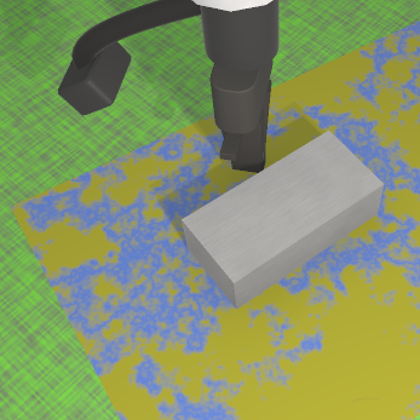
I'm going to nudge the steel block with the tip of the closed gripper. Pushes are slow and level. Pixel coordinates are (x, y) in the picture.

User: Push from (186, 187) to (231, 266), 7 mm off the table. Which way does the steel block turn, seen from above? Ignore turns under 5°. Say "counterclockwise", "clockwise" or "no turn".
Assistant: counterclockwise
